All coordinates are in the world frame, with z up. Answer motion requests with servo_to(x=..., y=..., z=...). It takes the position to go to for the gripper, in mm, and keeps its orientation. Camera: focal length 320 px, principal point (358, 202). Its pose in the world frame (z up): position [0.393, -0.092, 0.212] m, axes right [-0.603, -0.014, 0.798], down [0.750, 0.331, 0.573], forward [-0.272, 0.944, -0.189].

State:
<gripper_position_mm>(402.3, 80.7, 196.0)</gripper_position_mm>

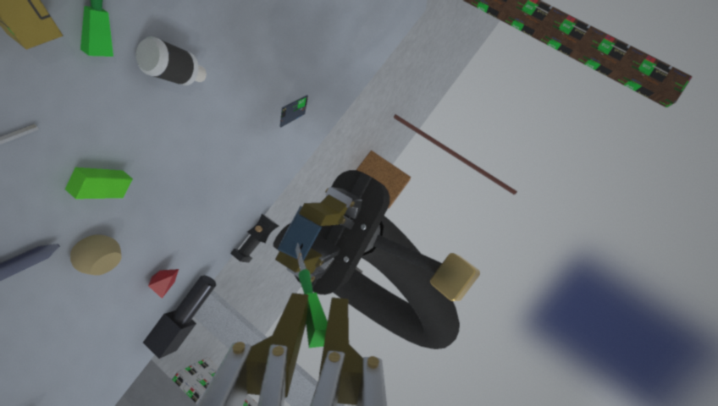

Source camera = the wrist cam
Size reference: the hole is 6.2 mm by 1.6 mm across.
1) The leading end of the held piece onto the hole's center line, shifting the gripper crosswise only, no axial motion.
servo_to(x=402.8, y=82.0, z=198.8)
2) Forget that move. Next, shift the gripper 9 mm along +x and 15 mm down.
servo_to(x=411.3, y=80.7, z=181.0)
